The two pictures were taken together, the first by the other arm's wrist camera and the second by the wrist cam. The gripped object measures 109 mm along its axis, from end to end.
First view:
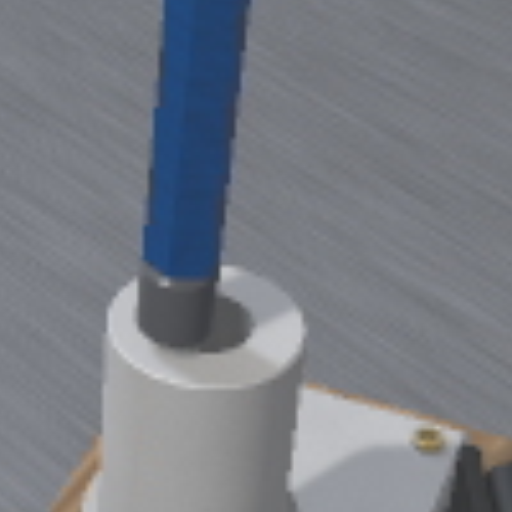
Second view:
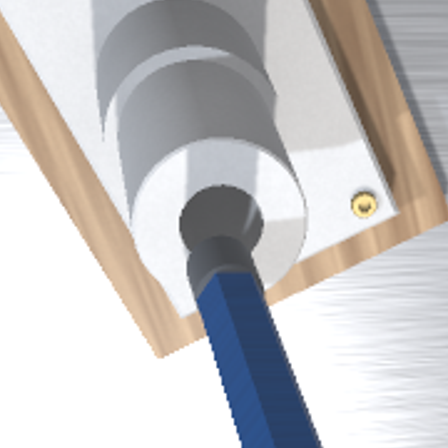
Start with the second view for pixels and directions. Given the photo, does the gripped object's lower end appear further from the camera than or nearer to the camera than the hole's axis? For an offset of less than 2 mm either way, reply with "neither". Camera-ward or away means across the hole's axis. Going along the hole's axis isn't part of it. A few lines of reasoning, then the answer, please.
The second view: leading end at (218, 264), hole at (221, 225)
The first view: leading end at (174, 327), hole at (206, 322)
Let g be the gap along the axis, d the offset away from the second view's camera, and s the offset to the right in the second view
s ≈ -1.8 mm
In the second view it looks 4.9 mm out along the axis: 0.42 g + 0.91 d + 0.01 s = 4.9
In the first view it looks -0.9 mm out along the axis: 0.78 g - 0.55 d - 0.3 s = -0.9
Solving: g = 1.5 mm, d = 4.7 mm
So: further
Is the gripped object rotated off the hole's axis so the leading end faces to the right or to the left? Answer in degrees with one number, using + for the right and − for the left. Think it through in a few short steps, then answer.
Leading end at (218, 264)
30 mm back along its center line: (256, 373)
If it were straight, that would be at (248, 372)
The difference has a component of 8.0 px to the right
At about 8.19 px/mm, that's 8.0 / 8.19 = 1.0 mm
Its tail end leans asin(1.0 / 30) = 2° that way, so its leading end points to the left
So: -2
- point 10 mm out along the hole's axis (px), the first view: (212, 256)
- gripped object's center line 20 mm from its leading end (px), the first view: (187, 195)
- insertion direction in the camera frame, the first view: [-0.01, 0.80, 0.60]
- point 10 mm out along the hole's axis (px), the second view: (230, 257)
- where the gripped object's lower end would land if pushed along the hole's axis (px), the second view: (217, 259)
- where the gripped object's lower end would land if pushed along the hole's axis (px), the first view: (173, 336)
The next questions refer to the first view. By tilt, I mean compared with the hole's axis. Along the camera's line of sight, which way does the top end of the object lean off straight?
Toward the camera
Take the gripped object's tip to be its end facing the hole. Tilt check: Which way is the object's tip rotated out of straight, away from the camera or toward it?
The tip is rotated 2° away from the camera.
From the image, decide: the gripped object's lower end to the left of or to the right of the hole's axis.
left
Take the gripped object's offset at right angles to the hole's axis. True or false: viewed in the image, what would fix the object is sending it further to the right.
True
